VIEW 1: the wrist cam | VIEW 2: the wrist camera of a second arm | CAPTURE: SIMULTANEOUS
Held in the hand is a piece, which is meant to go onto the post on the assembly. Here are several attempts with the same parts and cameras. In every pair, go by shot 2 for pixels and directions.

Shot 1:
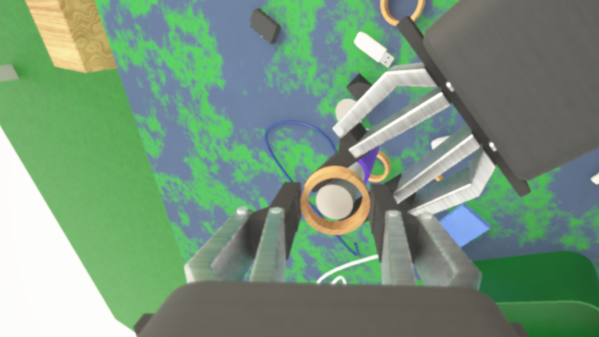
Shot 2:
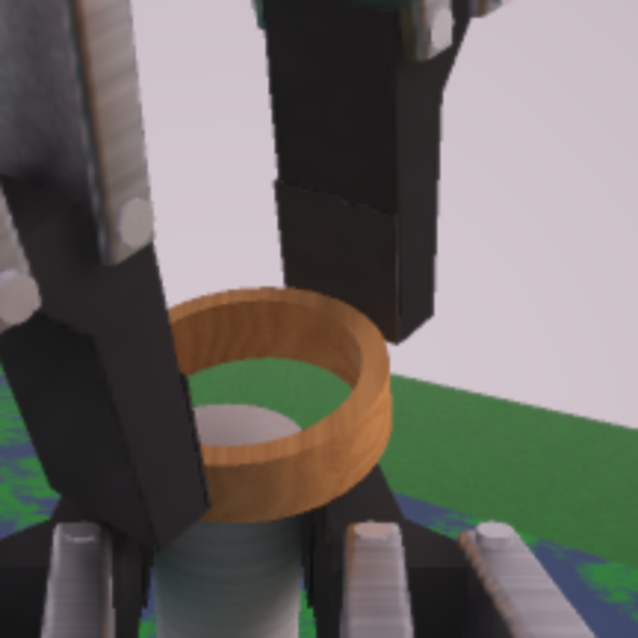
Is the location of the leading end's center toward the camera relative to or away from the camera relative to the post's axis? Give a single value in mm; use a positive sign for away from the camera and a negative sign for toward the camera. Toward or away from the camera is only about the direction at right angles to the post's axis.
-5.8

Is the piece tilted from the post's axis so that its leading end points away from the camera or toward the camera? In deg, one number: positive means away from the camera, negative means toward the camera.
10.4

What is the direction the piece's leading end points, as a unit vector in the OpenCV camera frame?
[0.13, 0.73, 0.67]

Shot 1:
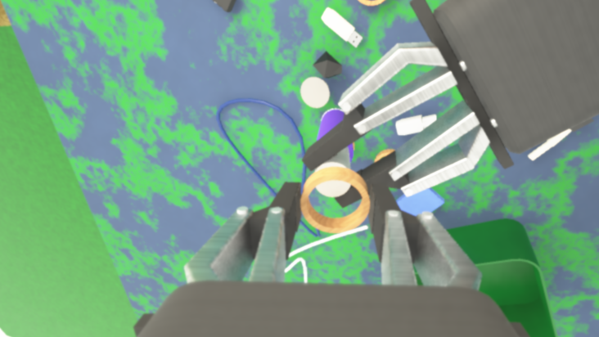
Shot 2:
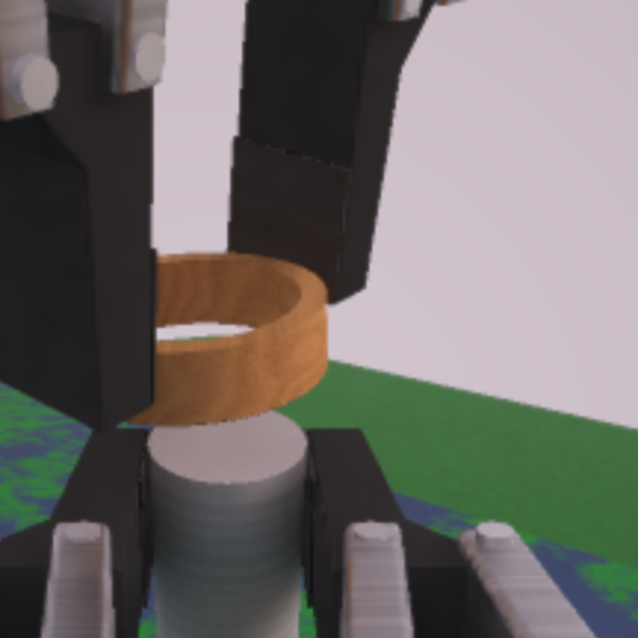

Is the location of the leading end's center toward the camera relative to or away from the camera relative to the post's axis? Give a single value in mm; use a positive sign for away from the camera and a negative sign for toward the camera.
1.7

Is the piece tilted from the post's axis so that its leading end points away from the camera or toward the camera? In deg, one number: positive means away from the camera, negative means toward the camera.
-2.6

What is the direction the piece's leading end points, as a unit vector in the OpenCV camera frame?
[0.05, 0.87, 0.49]

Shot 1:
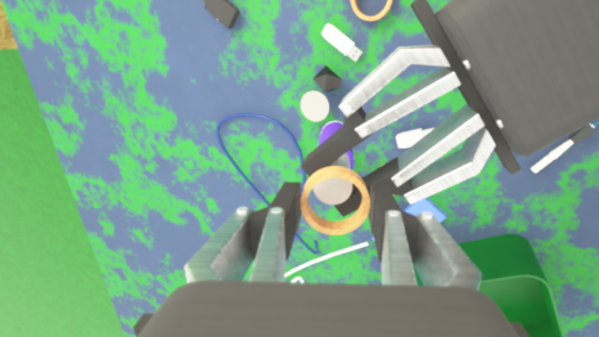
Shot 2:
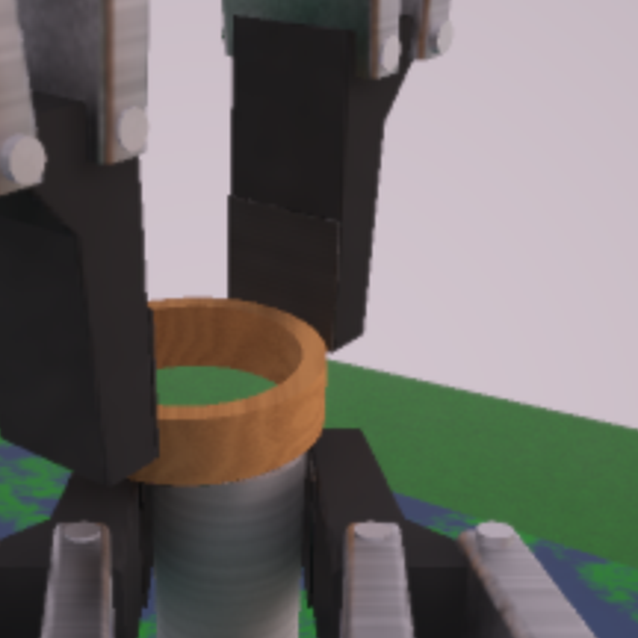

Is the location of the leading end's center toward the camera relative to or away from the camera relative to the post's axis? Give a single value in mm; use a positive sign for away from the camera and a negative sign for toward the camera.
2.3

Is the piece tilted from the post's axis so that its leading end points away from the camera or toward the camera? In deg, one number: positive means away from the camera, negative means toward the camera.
0.6

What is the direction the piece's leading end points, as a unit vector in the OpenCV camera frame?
[0.01, 0.84, 0.54]

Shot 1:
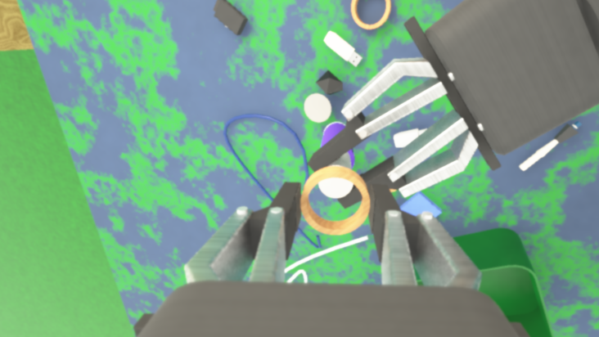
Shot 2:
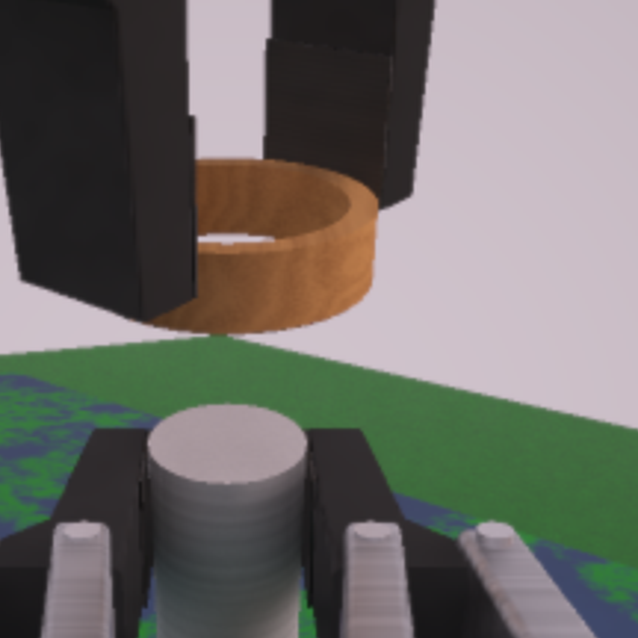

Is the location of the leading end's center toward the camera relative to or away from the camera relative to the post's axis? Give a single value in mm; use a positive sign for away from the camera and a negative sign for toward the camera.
0.0

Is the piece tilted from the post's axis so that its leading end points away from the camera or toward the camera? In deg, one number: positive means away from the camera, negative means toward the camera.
0.0

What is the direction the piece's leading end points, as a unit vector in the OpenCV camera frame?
[0.00, 0.85, 0.53]

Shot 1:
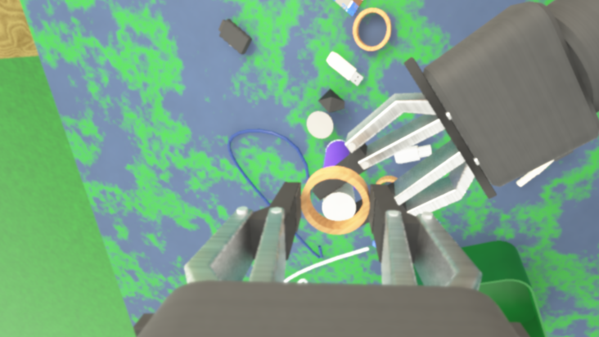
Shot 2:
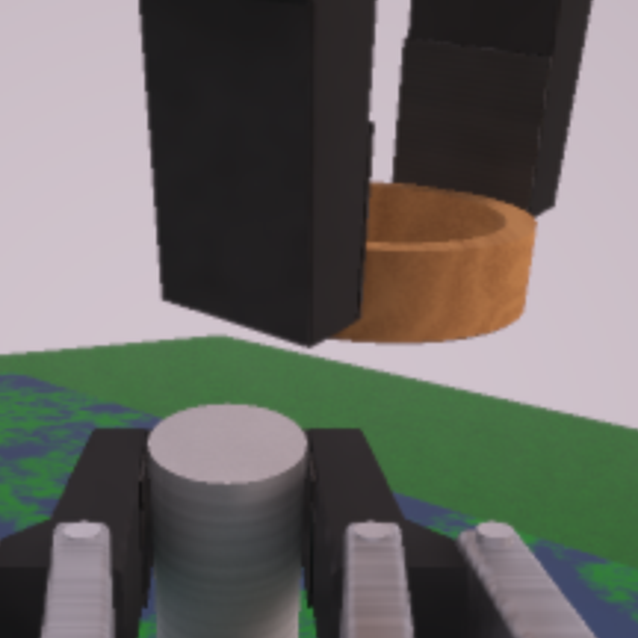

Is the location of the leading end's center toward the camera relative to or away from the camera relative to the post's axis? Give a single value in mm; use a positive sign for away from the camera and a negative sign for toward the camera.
-10.5

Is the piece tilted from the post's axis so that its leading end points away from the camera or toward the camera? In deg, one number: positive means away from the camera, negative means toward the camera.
-6.4

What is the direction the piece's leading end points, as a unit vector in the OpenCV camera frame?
[-0.03, 0.90, 0.43]

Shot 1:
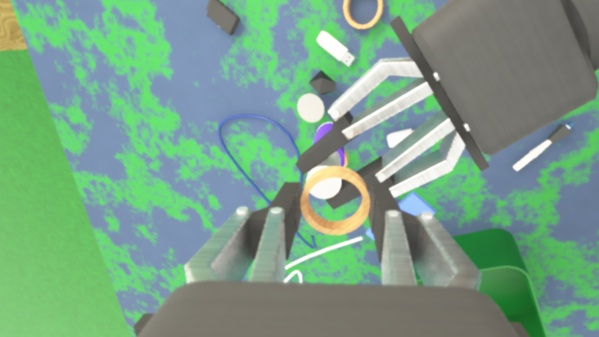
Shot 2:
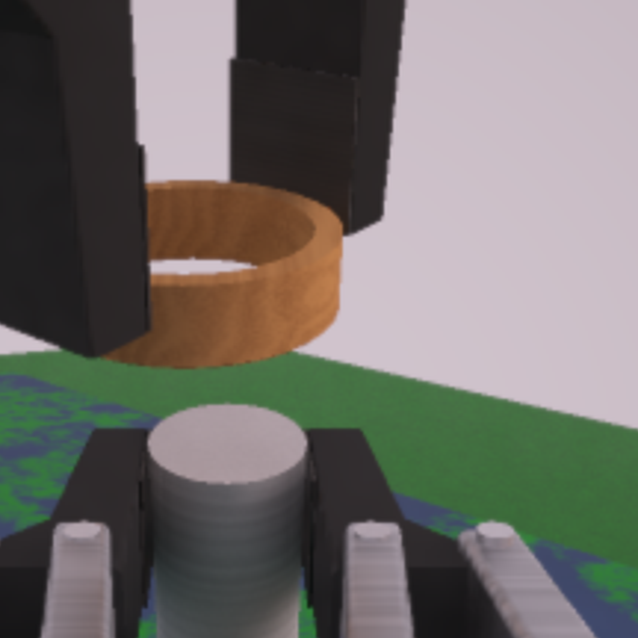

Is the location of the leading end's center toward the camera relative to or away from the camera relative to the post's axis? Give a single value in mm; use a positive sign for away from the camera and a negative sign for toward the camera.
-6.5

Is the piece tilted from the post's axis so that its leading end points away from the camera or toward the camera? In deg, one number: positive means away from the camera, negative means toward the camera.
0.0

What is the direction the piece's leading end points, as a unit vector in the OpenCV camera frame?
[0.00, 0.85, 0.53]
